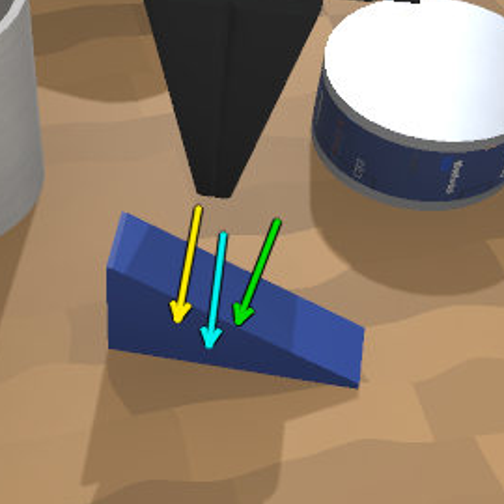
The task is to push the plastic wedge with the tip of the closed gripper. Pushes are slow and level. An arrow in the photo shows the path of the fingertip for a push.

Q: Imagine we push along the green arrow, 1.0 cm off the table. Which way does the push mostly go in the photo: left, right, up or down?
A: down

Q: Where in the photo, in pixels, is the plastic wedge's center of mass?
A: (203, 309)

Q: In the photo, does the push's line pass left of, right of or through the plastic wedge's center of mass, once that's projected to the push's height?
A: Right of it

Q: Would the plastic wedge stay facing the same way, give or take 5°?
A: No.
